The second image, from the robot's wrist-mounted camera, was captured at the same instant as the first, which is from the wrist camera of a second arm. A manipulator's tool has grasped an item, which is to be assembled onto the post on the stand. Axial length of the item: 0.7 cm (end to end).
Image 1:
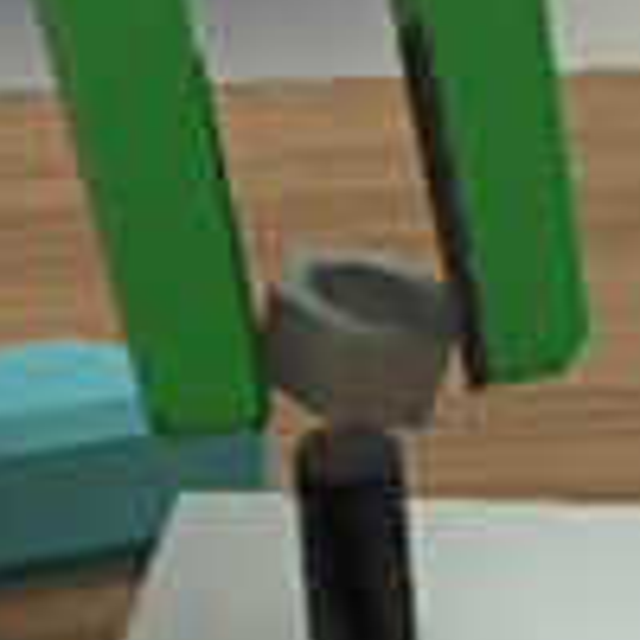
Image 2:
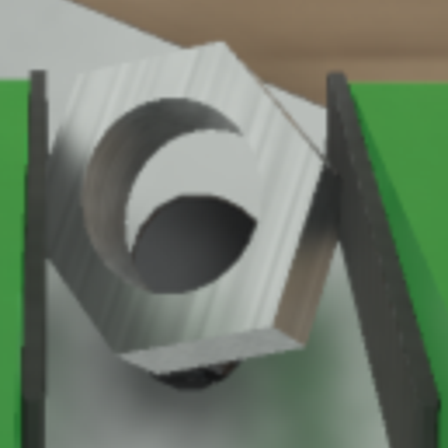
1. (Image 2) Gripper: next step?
Swing the item's back end 19.5° right, pivoting on its leading end. Shift the item 0.0012 m toward the bottom of the picture. Then push it straight on.
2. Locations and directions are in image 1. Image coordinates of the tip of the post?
(346, 449)
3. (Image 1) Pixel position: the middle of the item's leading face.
(344, 379)
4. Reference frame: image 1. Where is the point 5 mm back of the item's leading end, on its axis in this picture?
(363, 315)
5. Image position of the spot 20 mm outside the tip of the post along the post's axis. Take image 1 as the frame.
(323, 195)
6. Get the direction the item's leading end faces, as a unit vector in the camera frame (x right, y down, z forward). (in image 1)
[-0.23, 0.84, 0.48]
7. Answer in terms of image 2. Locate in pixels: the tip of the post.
(204, 270)
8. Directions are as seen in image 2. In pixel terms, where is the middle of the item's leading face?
(210, 221)
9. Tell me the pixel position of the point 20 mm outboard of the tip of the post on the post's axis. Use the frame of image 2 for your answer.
(233, 190)
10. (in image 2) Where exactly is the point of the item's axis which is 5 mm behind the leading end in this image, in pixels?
(181, 201)
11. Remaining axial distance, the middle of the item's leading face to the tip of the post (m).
0.0063 m
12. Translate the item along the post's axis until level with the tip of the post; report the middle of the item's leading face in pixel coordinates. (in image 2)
(202, 245)
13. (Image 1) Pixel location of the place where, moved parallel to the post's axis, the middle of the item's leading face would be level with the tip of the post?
(351, 458)
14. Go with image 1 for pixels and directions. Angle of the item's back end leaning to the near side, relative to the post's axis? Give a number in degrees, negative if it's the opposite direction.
-3.0
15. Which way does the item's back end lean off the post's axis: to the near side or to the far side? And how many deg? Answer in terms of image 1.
3.0° to the far side
